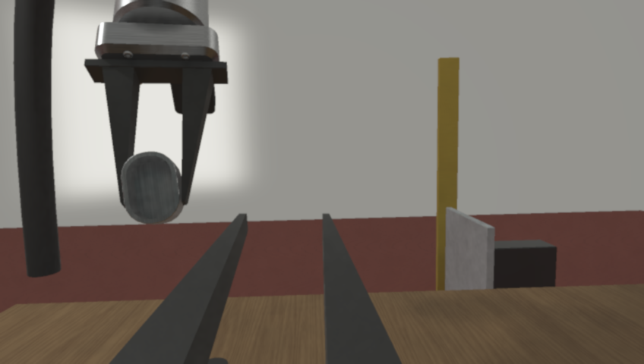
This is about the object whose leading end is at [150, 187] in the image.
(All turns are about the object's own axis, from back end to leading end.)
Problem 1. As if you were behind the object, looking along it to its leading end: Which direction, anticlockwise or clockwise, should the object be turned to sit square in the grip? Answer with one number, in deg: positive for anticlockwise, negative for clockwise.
5.9
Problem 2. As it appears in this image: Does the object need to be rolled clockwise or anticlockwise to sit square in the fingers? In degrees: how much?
5.9° clockwise
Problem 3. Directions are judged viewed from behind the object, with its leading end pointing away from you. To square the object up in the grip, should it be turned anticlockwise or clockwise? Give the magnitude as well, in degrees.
5.9° anticlockwise
